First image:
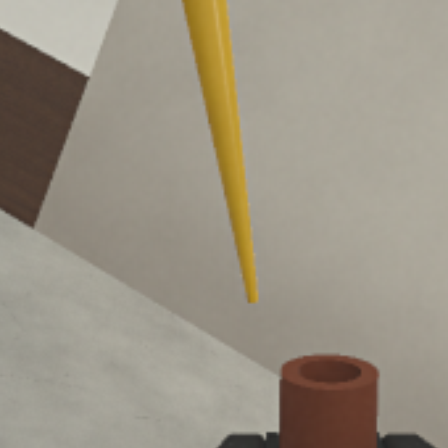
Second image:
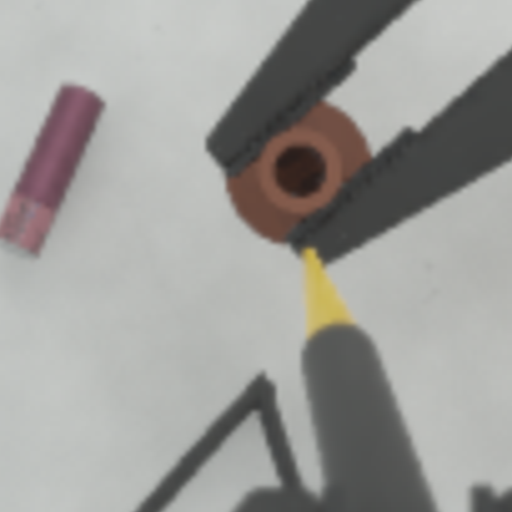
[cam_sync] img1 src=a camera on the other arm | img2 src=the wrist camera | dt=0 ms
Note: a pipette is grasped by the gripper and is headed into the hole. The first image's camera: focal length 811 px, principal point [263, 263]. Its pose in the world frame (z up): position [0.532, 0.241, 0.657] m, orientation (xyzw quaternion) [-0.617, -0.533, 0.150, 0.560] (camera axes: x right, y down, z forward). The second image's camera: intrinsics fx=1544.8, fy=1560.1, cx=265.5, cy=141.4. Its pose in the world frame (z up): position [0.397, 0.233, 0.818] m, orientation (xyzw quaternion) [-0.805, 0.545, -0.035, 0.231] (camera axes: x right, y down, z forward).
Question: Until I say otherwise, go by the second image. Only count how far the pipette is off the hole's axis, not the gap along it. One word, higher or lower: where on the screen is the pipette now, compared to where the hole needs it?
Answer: lower
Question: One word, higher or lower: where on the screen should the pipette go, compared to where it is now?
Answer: higher
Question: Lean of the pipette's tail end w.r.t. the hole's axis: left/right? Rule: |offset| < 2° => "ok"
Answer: Right
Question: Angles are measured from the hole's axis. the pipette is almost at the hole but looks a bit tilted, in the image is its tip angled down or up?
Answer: its tip is angled up.
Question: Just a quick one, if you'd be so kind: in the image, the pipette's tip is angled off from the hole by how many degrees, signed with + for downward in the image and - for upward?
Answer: -9°
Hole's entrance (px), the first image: [329, 371]
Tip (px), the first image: [253, 301]
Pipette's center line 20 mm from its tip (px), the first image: [227, 145]
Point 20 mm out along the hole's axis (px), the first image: [332, 208]
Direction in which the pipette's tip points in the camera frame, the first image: [0.15, 0.97, 0.16]
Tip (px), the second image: [308, 252]
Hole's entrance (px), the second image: [300, 170]
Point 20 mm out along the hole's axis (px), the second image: [301, 170]
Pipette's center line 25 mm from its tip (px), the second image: [321, 295]
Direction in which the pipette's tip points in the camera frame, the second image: [-0.03, -0.14, 0.99]
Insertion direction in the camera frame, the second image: [0.02, 0.02, 1.00]
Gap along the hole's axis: 6.8 mm
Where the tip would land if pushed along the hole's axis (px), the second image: [308, 250]
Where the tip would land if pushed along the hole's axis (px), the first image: [253, 352]
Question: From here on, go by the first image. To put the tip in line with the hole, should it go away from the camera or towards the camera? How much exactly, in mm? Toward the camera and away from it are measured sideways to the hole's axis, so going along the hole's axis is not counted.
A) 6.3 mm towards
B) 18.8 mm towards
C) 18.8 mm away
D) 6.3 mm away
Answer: A
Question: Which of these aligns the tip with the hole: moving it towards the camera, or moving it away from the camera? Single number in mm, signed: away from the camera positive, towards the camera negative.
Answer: -6.3
